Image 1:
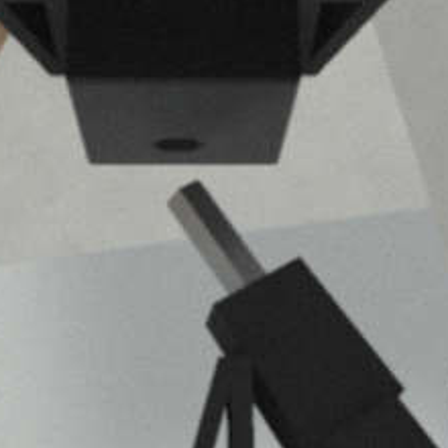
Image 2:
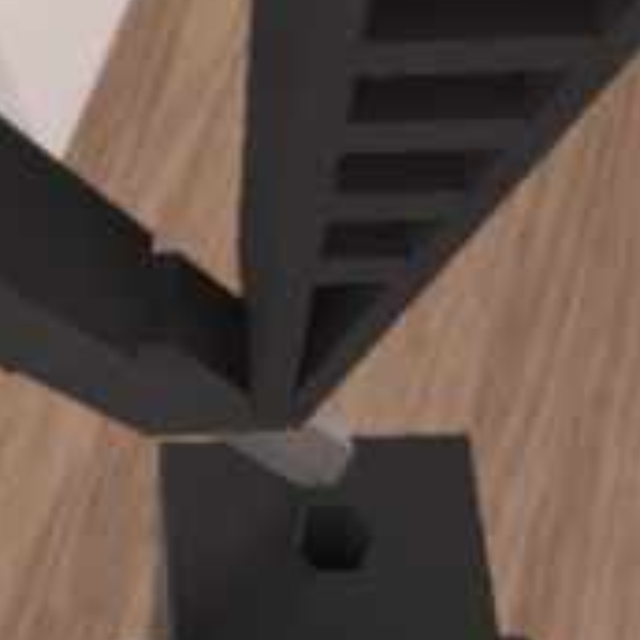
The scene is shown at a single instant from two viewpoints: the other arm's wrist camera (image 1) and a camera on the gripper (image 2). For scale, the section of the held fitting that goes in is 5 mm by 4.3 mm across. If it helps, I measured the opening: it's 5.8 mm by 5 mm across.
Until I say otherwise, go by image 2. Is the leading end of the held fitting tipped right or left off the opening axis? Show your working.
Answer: Leading end at (322, 454)
30 mm back along its center line: (74, 300)
If it were straight, that would be at (368, 164)
The difference has a component of 267.0 px left
At about 18.2 px/mm, that's 267.0 / 18.2 = 14.7 mm
Its rear end leans asin(14.7 / 30) = 29° that way, so its leading end points right
Final answer: Right
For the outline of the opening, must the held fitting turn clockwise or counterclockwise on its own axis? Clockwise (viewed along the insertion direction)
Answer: Counterclockwise
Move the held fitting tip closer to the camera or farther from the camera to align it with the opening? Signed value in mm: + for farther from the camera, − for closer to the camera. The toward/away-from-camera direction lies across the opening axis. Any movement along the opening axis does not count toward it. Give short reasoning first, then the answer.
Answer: Image 2: leading end at (322, 454), opening at (333, 537)
Image 1: leading end at (184, 194), opening at (178, 145)
Let g be the gap along the axis, d the offset away from image 2's camera, and s the offset to the right in image 2
s ≈ -1.6 mm
In image 2 it looks 5.2 mm out along the axis: 0.5 g + 0.86 d + 0.01 s = 5.2
In image 1 it looks 5.2 mm out along the axis: 0.96 g + 0.27 d - 0.06 s = 5.2
Solving: g = 4.3 mm, d = 3.6 mm
Final answer: -3.6
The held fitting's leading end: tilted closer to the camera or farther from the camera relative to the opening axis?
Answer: Farther
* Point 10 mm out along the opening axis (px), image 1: (177, 239)
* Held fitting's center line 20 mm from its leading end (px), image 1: (293, 348)
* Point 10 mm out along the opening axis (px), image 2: (347, 458)
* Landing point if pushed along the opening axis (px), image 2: (317, 488)
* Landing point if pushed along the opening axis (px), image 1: (184, 155)
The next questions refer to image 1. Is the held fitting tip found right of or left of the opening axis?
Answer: Right
